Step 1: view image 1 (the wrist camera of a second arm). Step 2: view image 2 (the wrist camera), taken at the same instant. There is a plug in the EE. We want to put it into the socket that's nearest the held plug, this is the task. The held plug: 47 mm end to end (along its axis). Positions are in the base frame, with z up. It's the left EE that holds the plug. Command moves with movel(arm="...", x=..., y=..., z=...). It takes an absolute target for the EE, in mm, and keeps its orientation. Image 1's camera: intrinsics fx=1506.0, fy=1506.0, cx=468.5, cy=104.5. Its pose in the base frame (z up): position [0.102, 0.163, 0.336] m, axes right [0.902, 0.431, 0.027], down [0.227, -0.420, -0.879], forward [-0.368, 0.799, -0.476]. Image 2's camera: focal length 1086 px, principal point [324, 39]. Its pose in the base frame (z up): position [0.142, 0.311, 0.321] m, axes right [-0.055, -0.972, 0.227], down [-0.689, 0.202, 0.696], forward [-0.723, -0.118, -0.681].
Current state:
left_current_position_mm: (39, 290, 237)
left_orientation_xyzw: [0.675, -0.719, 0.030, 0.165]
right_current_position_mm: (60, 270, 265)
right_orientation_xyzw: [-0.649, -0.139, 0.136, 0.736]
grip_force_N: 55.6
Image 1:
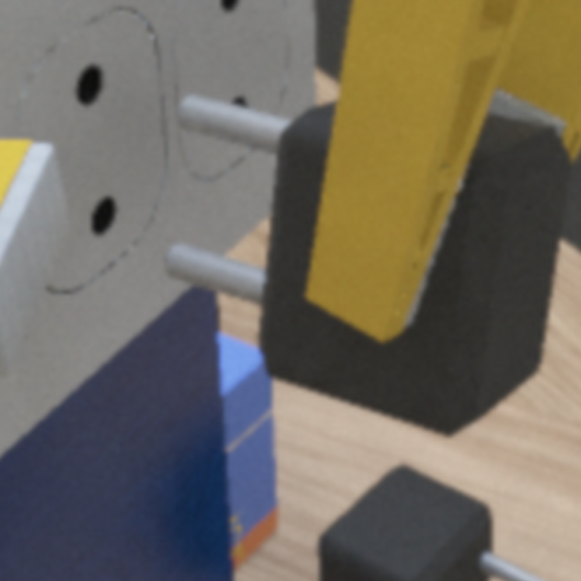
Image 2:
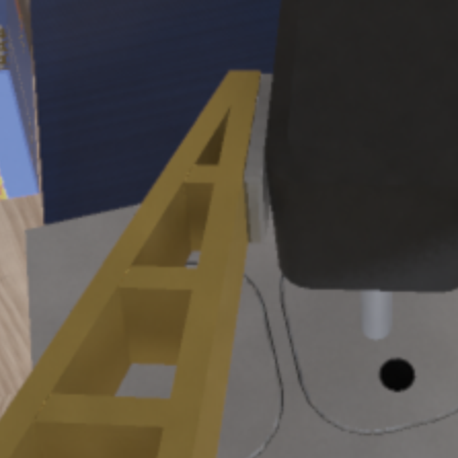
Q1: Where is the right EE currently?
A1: (60, 270, 265)
